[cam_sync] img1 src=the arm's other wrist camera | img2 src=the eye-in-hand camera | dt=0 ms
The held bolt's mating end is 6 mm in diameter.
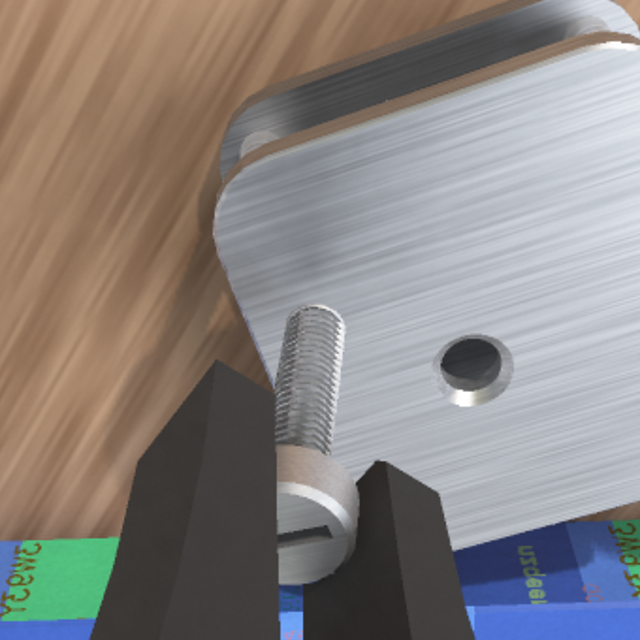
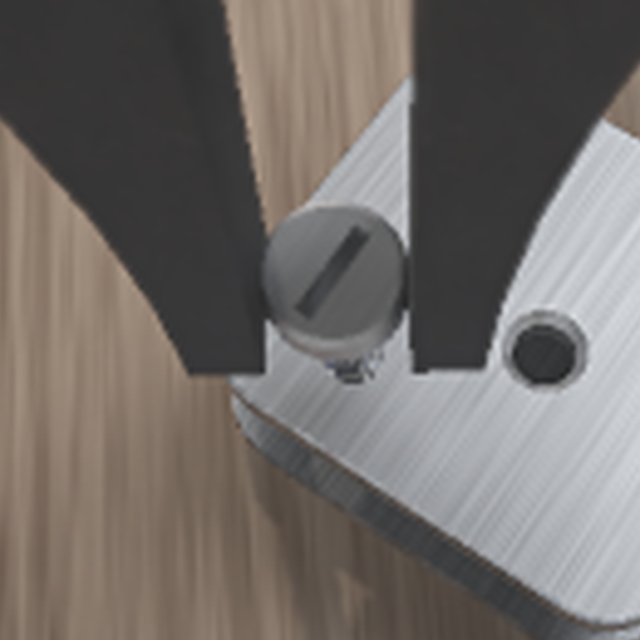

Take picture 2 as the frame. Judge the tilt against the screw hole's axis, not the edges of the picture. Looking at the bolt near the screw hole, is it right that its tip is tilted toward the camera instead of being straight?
No
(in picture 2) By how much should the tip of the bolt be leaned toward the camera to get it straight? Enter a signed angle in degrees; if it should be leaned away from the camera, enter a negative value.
9°
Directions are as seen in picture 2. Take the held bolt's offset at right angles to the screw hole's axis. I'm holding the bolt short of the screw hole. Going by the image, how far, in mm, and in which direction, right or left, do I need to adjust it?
18.3 mm, right
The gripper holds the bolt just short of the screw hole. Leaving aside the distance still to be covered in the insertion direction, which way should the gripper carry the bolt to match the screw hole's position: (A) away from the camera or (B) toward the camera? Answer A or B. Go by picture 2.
A
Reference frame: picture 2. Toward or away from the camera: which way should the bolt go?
Away from the camera
